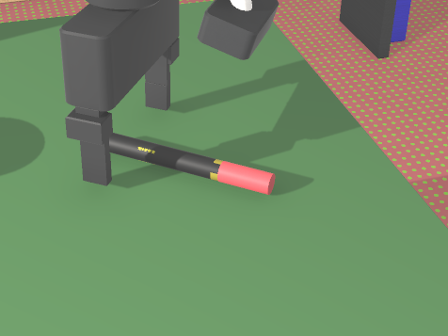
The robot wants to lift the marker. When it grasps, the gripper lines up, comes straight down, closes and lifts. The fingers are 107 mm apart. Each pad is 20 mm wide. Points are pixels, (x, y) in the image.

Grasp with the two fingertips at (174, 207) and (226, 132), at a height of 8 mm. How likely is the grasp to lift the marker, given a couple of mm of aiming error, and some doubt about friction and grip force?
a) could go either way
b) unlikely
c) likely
c
